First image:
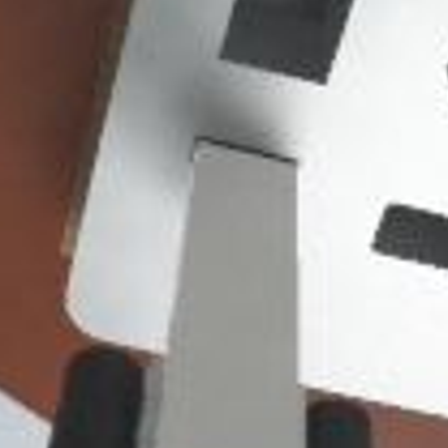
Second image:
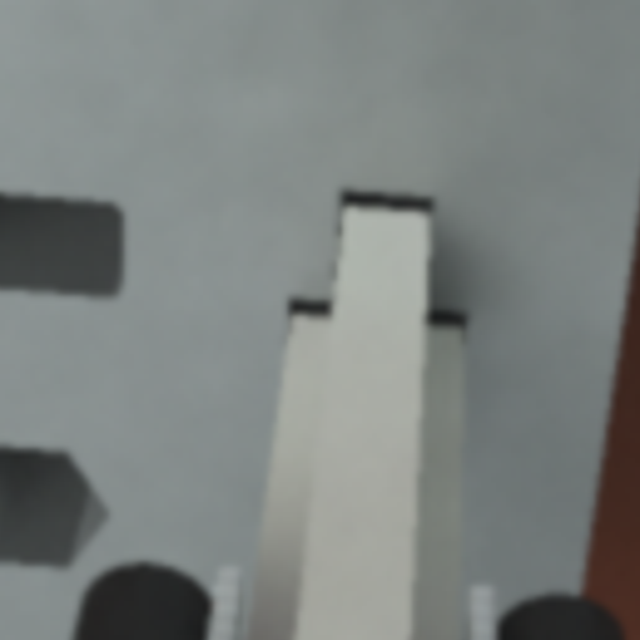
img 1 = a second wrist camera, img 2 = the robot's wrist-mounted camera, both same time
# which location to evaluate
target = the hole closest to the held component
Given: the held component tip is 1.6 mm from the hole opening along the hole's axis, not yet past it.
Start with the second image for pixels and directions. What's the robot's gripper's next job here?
It's lined up and straight, so guide it straight in.
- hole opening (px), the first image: (235, 192)
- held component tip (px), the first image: (235, 196)
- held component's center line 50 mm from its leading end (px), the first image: (215, 447)
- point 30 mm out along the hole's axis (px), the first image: (226, 324)
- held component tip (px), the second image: (381, 286)
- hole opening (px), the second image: (381, 273)
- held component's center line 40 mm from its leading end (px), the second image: (354, 616)
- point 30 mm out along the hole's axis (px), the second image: (360, 501)
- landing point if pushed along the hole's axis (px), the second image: (382, 276)
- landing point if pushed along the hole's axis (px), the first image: (235, 190)
